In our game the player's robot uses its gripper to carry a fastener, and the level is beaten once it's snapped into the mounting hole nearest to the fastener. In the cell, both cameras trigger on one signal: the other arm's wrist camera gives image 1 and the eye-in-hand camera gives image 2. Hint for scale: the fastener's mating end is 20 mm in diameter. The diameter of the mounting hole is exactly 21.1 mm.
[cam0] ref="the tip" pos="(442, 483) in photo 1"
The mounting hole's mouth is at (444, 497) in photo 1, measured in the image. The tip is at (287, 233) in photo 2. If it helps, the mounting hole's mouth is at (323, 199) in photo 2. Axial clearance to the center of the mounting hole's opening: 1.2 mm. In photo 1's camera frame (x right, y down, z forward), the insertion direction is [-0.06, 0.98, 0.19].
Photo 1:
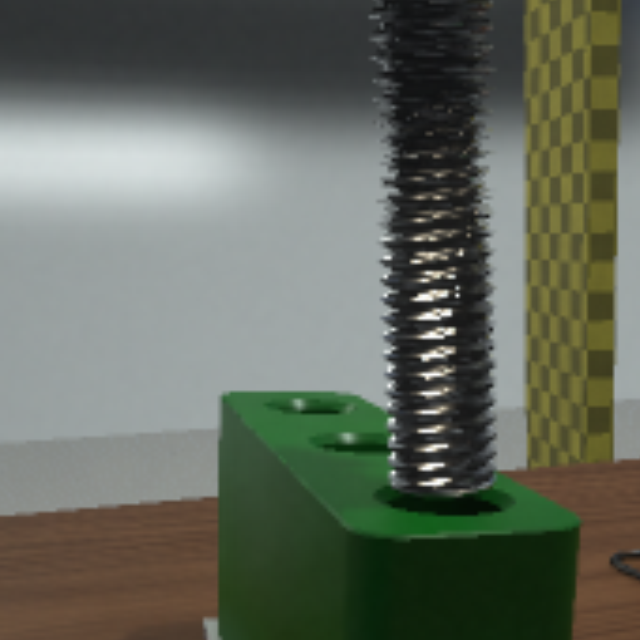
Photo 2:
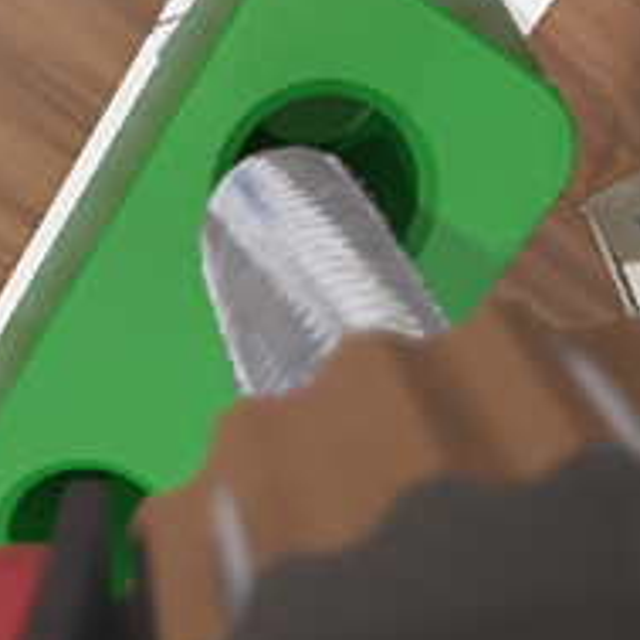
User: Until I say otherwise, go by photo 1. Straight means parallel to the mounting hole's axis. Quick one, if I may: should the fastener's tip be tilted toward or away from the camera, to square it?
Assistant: Toward
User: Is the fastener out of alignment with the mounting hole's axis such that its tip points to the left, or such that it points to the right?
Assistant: right
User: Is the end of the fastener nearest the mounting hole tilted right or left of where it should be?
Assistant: right
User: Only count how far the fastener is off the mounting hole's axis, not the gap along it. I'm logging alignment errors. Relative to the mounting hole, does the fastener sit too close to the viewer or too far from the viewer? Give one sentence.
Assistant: It sits too far from the viewer.
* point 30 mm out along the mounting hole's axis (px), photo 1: (452, 326)
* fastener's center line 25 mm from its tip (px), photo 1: (439, 347)
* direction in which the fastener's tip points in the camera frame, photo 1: [0.01, 0.96, 0.29]
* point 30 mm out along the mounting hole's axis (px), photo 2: (331, 293)
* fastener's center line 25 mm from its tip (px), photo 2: (319, 312)
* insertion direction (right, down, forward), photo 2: [0.04, -0.56, 0.83]
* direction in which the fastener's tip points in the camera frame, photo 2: [-0.08, -0.55, 0.83]
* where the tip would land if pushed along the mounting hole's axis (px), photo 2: (286, 230)
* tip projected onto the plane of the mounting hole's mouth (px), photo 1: (442, 490)
